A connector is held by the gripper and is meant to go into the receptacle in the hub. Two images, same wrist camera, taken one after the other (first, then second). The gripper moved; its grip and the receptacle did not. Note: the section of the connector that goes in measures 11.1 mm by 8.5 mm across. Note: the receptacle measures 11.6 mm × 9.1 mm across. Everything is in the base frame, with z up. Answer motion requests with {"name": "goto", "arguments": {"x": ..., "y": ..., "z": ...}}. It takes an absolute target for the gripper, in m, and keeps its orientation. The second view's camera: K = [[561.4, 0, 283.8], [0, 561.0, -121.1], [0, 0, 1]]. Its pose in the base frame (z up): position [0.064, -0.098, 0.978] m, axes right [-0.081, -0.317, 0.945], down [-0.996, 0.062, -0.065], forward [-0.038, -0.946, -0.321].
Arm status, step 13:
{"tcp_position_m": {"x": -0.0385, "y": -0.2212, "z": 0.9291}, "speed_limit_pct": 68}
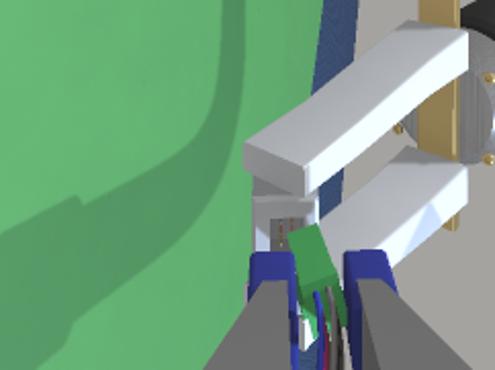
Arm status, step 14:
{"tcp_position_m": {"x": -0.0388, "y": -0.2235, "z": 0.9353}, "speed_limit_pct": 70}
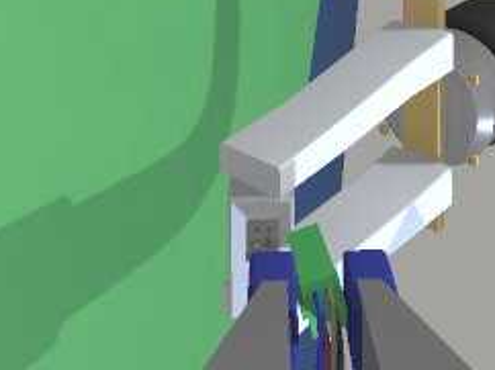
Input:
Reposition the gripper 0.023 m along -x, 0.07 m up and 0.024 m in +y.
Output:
{"name": "goto", "arguments": {"x": -0.0618, "y": -0.1995, "z": 1.0053}}
